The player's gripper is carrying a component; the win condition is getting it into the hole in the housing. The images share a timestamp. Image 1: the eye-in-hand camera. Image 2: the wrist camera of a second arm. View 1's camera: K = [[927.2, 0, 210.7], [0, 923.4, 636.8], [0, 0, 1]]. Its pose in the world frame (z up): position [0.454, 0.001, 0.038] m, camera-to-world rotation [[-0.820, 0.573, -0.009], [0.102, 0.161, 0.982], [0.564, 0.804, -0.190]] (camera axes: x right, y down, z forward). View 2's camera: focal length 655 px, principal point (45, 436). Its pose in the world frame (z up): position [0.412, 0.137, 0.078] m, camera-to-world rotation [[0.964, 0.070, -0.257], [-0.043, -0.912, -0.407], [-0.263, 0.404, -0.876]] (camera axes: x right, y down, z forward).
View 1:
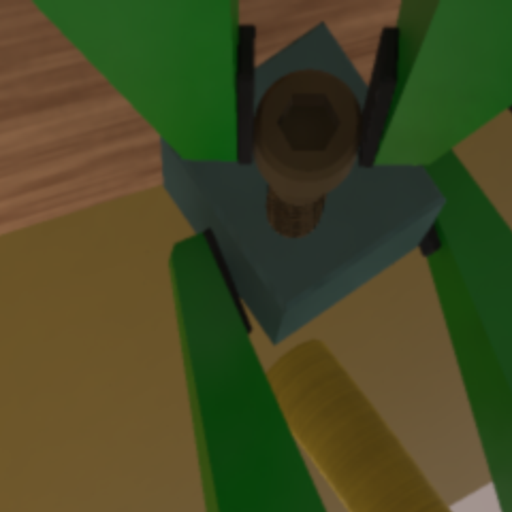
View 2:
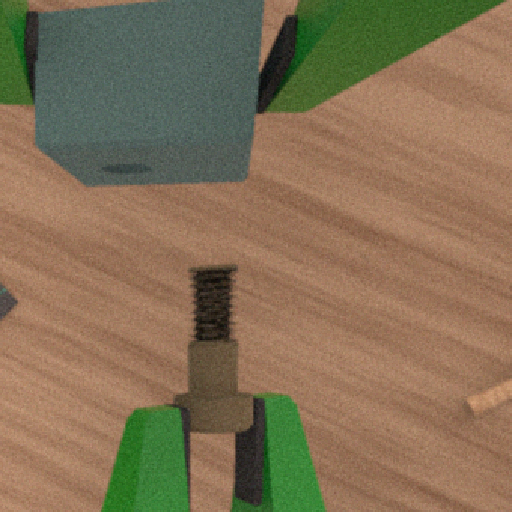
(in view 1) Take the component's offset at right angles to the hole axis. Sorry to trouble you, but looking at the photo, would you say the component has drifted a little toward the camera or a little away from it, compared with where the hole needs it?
toward
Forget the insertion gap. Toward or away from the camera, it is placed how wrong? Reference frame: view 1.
Too much toward the camera
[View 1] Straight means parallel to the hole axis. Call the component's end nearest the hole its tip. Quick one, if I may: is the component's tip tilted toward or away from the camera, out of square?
Away
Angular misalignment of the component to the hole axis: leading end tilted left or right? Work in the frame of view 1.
right
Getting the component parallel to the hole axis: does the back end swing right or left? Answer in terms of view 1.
right
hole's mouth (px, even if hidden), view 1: (327, 150)
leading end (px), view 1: (293, 210)
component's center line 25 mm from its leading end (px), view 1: (308, 123)
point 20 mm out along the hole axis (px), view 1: (348, 74)
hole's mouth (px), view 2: (127, 169)
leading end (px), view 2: (212, 266)
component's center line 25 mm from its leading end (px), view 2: (212, 425)
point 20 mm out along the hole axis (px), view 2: (122, 290)
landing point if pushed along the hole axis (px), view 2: (220, 153)
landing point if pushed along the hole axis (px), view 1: (282, 257)
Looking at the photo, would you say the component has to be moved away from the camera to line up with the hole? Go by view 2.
Yes
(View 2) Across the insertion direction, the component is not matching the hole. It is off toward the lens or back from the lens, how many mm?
Toward the lens, 11 mm.
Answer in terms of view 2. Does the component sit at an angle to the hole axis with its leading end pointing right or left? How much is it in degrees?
left, 3.6°
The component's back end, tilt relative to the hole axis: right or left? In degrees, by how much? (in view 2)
right, 3.6°
